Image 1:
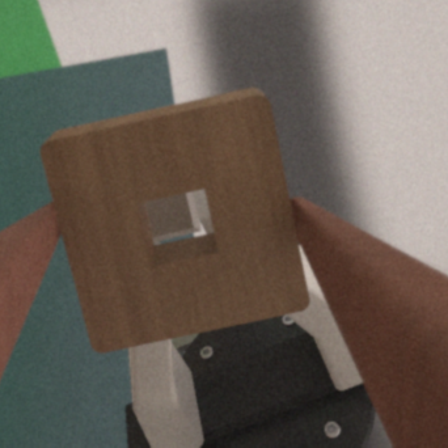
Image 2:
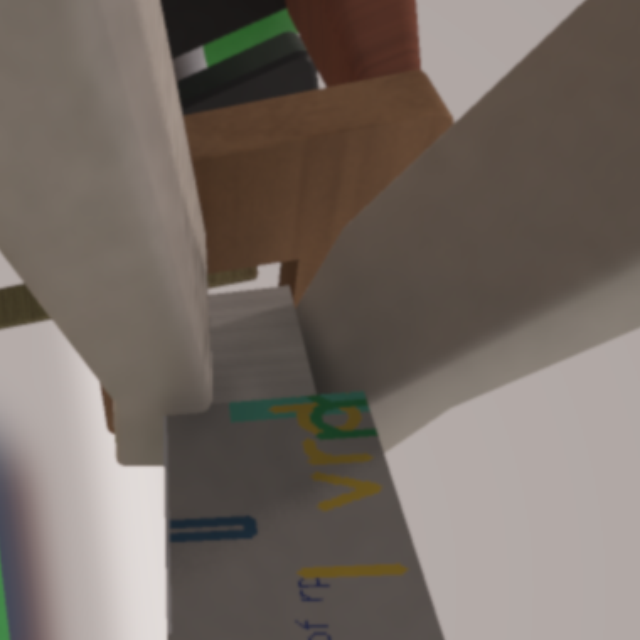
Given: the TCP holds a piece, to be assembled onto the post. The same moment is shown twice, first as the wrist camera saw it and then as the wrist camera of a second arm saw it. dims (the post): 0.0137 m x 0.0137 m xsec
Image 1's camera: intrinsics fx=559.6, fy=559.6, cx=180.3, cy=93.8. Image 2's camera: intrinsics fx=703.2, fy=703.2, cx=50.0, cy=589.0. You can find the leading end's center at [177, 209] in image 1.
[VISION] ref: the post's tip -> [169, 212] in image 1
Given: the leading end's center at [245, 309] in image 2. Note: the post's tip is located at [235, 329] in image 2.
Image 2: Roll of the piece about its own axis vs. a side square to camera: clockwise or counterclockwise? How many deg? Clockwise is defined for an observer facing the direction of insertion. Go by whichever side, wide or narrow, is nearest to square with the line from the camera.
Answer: 13° counterclockwise

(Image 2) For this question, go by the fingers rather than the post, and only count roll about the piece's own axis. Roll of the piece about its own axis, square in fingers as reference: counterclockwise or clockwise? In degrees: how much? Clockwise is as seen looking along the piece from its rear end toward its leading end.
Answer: 12° counterclockwise

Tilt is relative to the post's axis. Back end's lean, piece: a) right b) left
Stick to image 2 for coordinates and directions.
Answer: b

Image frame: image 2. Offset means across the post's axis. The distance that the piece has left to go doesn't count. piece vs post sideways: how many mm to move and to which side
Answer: 1.9 mm, left

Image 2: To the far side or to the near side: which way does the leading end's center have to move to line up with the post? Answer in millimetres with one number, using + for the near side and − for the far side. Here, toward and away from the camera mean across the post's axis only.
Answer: +2.1

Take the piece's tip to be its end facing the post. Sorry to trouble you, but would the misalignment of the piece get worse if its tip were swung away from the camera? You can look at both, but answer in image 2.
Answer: Yes

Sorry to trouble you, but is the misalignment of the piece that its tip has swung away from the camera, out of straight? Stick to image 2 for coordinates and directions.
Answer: Yes
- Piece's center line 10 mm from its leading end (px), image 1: [178, 226]
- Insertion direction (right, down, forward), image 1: [-0.05, 0.02, 1.00]
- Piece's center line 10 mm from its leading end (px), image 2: [236, 270]
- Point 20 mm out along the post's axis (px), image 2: [226, 265]
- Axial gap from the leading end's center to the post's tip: 8.5 mm
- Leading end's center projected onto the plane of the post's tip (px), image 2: [250, 338]
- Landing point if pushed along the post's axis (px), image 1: [176, 203]
